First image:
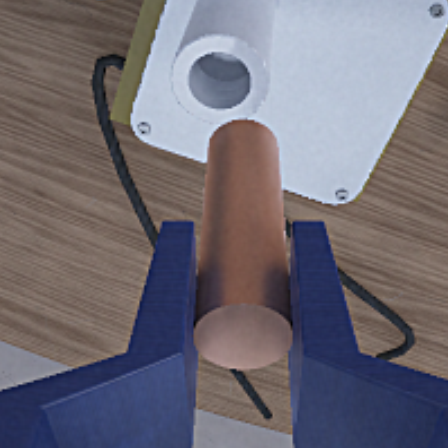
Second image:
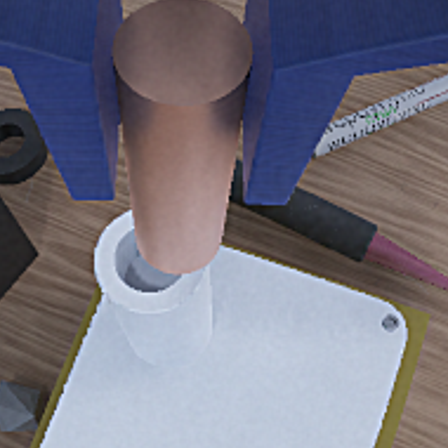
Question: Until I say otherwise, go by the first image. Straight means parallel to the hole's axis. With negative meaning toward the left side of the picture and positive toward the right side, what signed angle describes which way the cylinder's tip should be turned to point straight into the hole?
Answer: +4.1°
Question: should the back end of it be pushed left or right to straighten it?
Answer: left
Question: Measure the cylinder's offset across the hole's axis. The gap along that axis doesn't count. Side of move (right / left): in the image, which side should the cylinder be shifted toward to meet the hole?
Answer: Left
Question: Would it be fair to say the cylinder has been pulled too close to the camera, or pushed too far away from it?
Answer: pushed
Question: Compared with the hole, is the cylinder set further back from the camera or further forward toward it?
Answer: Further back
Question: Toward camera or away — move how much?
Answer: 2.9 mm toward the camera.
